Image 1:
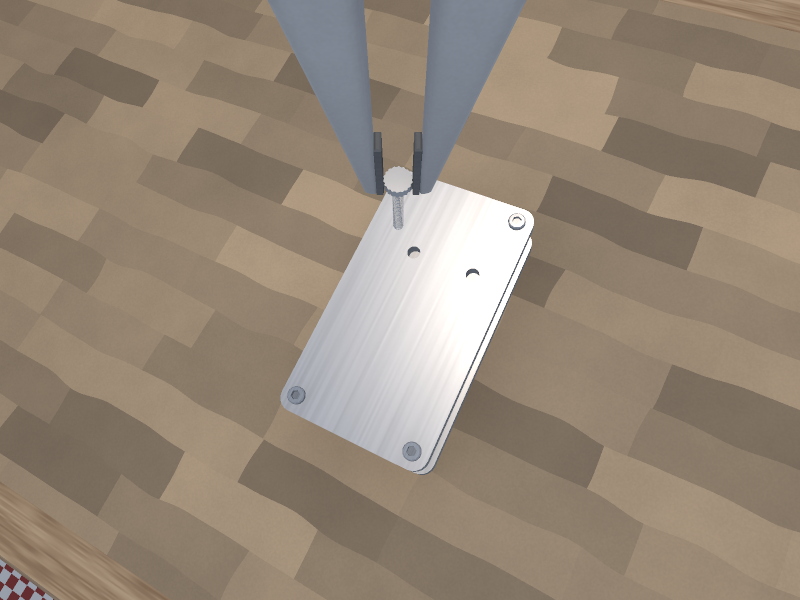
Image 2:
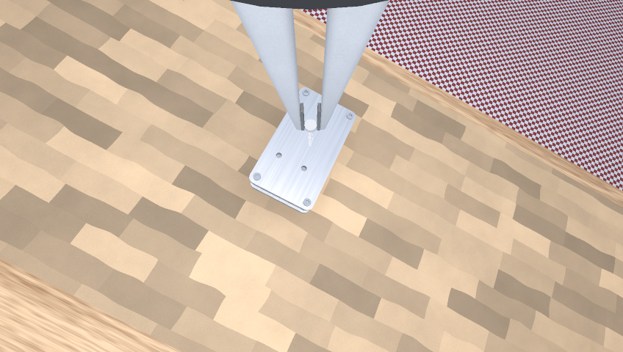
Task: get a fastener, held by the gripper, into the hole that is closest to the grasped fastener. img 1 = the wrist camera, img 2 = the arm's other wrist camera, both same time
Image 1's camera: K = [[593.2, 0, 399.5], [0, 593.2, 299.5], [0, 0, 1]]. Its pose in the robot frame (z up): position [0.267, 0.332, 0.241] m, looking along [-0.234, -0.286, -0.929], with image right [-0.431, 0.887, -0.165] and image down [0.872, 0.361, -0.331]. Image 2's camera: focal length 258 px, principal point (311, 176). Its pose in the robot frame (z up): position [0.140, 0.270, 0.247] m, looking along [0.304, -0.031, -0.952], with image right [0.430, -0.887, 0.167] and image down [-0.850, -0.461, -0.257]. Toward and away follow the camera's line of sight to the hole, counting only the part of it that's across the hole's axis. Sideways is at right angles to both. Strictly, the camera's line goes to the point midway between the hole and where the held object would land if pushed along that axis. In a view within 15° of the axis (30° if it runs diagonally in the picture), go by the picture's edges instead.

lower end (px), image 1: (398, 225)
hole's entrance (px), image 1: (413, 252)
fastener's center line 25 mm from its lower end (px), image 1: (398, 182)
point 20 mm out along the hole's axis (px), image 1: (404, 226)
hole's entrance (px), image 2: (304, 168)
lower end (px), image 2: (310, 144)
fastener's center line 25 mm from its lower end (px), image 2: (310, 126)
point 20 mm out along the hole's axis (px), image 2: (308, 160)
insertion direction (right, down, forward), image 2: [-0.17, 0.26, 0.95]
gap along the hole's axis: 33.5 mm
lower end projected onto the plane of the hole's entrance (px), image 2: (303, 160)
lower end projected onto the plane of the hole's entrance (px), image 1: (414, 269)
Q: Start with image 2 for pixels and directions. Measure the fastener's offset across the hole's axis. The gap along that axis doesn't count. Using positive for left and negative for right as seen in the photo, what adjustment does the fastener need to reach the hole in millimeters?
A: -2.8 mm
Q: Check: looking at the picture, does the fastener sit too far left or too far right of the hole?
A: Too far left
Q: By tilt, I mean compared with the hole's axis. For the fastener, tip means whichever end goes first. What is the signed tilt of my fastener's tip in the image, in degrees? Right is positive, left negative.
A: 10°
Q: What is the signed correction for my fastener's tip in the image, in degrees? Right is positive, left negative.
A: -10°
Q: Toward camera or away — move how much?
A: 5.8 mm toward the camera.
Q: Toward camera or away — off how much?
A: 5.8 mm away from the camera.
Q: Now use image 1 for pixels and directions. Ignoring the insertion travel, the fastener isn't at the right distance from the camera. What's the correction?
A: Move it farther from the camera.
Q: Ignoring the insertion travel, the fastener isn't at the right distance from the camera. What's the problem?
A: It's too close to the camera.
